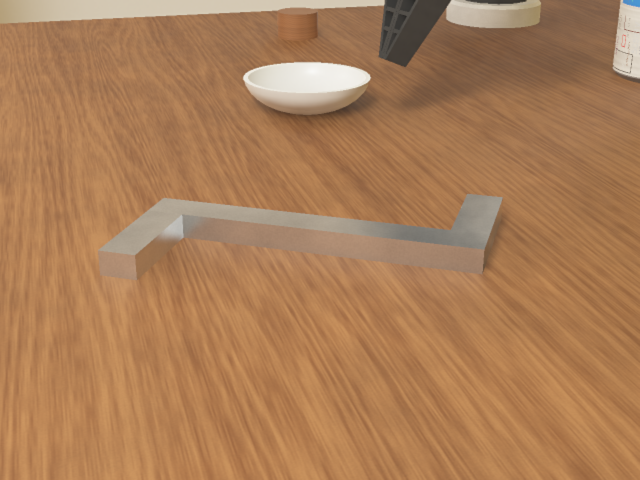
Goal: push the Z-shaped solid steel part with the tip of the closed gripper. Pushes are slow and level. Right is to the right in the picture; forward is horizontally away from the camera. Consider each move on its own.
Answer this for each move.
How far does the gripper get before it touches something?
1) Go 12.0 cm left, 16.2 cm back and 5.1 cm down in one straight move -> About 15.9 cm
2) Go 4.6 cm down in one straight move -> About 4.0 cm
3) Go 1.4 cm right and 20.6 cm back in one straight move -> All the way
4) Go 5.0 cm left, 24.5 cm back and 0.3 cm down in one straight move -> All the way
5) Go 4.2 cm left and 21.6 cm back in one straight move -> All the way
